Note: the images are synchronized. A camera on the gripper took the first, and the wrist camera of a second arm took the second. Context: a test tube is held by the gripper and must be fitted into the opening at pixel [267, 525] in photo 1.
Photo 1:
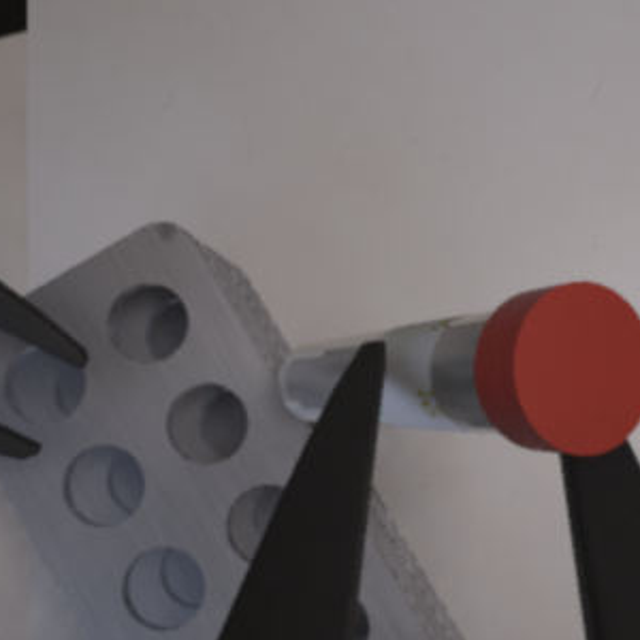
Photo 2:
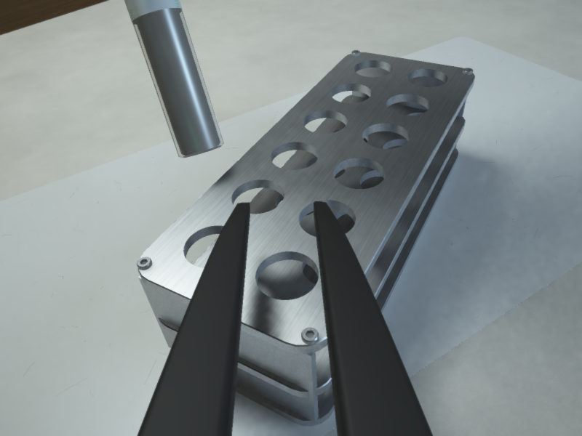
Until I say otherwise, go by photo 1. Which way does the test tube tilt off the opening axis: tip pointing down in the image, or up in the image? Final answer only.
up
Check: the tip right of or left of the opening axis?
right
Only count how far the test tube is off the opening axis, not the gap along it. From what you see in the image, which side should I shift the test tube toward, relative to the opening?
The left
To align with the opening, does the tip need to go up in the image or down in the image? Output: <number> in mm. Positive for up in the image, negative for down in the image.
-40.0
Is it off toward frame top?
Yes
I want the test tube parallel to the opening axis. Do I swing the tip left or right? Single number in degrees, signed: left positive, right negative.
-29
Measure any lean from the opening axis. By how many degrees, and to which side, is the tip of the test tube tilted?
29° to the left
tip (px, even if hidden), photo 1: (316, 381)
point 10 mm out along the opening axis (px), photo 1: (258, 529)
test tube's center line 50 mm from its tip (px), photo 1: (392, 377)
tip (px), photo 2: (202, 151)
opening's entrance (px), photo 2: (294, 155)
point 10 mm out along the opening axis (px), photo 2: (293, 137)
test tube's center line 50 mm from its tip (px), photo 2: (165, 40)
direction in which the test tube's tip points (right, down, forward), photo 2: [0.27, 0.93, 0.26]
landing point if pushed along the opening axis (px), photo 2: (205, 168)
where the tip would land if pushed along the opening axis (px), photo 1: (322, 383)
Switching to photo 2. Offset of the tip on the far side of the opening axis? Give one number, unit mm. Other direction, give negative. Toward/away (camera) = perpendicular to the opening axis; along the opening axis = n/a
-0.4
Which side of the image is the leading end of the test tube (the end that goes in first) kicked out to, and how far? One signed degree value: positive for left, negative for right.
-9°
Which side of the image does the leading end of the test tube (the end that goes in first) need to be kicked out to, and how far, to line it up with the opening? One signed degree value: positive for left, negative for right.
9°
